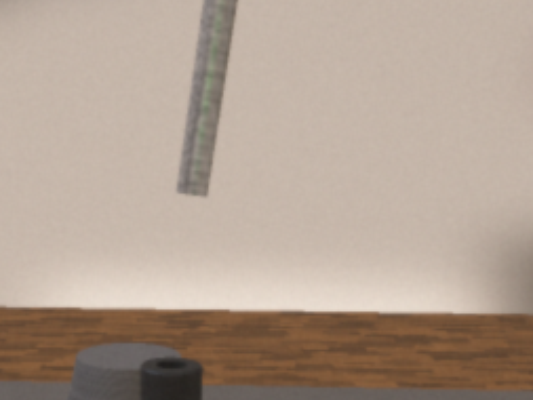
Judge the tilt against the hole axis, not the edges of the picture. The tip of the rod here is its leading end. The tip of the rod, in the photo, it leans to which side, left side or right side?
left

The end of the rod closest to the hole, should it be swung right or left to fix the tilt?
It should be swung right.

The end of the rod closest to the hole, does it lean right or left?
It leans left.

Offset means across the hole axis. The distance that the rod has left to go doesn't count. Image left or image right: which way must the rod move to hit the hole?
Image left
